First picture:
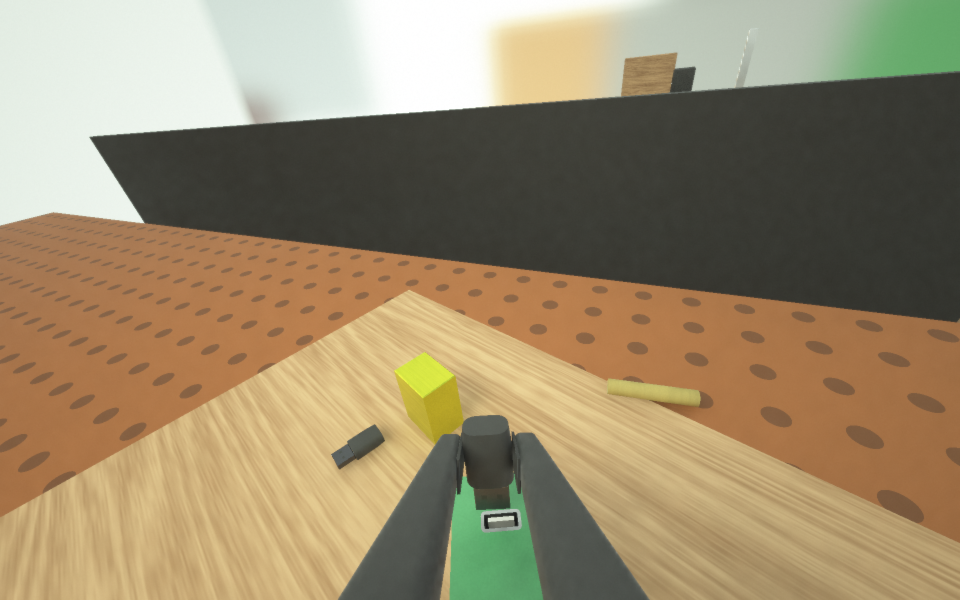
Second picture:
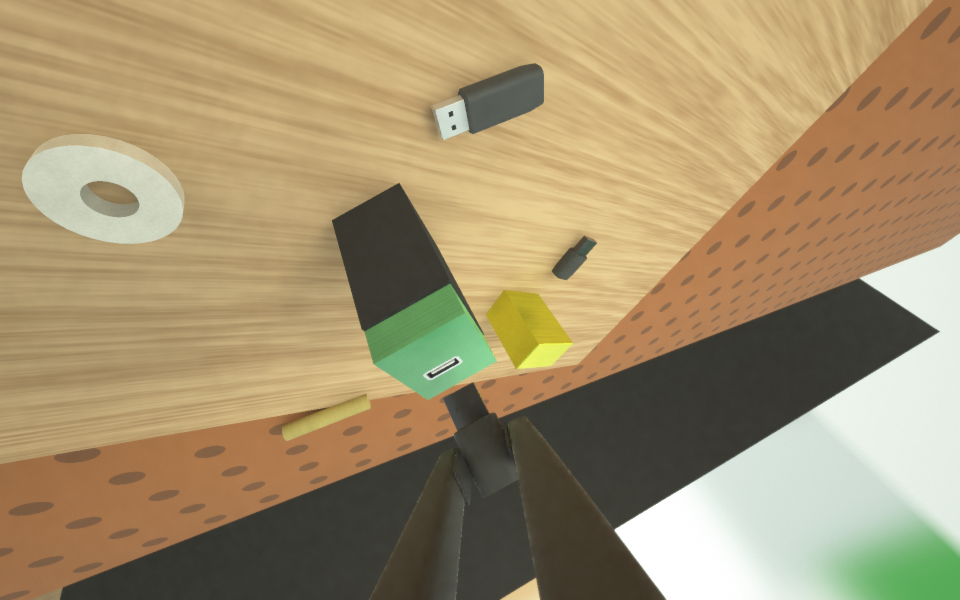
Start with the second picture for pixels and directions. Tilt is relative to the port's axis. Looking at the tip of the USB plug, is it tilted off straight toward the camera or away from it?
Toward
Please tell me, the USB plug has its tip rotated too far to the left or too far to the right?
Too far to the left.
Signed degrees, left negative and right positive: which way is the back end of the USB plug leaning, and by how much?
+2.3°
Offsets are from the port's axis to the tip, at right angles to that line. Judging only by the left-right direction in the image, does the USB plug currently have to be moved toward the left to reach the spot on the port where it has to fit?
Yes
